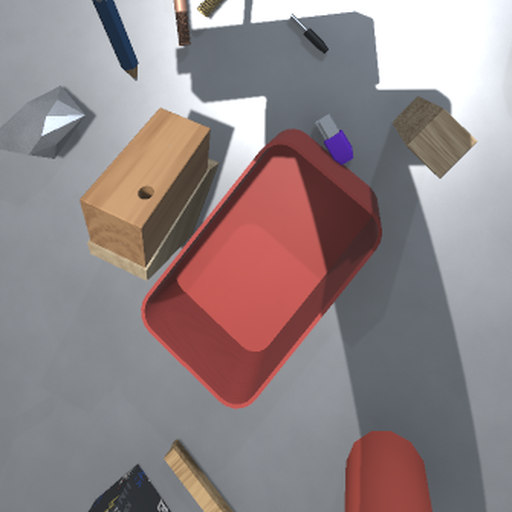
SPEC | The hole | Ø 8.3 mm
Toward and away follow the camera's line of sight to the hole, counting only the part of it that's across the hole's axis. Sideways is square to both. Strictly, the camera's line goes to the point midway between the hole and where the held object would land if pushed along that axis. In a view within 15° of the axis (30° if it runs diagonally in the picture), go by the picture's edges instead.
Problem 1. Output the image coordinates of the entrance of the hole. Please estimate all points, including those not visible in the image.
(146, 192)

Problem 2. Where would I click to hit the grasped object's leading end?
(136, 80)

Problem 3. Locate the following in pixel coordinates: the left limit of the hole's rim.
(138, 193)

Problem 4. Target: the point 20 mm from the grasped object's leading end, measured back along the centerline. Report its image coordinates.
(121, 43)

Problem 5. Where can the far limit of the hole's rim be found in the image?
(145, 185)

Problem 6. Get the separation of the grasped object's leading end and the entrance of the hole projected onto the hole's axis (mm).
88.0

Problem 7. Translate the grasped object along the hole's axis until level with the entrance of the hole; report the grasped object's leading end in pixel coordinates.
(145, 191)

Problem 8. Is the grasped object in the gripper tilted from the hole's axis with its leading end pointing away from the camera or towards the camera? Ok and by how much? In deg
5° towards

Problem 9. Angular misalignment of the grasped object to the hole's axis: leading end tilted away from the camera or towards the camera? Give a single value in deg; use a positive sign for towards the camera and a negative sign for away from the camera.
5
